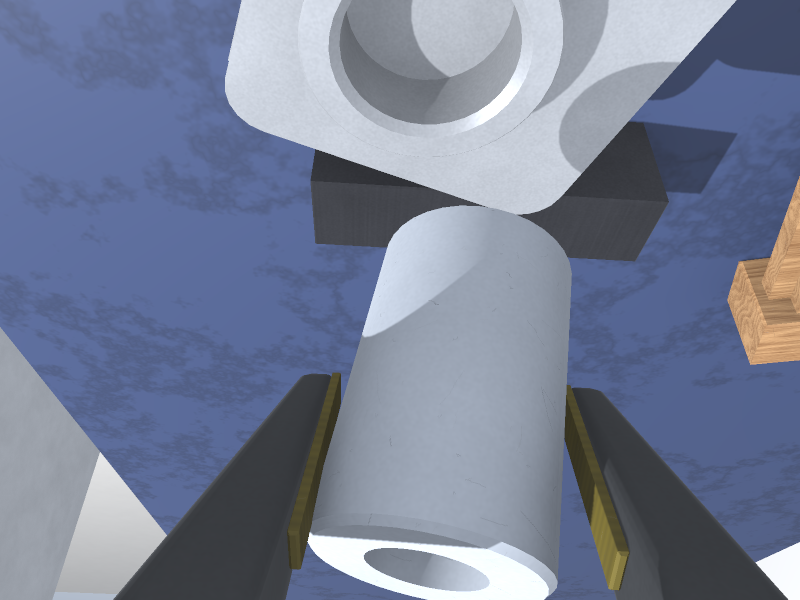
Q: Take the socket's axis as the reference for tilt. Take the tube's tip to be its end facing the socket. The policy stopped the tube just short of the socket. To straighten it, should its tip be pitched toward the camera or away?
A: Its tip should be pitched toward the camera.
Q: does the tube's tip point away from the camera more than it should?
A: yes
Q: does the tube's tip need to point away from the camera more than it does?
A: no
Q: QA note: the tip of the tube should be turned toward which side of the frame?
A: Left
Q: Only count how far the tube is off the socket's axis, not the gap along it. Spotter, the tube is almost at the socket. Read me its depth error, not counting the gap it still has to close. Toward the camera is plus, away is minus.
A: -23.2 mm
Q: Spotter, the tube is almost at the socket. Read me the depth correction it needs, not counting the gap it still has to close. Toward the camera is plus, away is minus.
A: +23.2 mm
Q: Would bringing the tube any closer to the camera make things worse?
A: No
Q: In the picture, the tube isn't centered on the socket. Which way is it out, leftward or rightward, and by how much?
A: Rightward, 7.1 mm
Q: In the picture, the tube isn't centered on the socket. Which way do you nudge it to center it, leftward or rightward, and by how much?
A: Leftward, 7.1 mm
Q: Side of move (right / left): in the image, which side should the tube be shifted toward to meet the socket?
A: Left
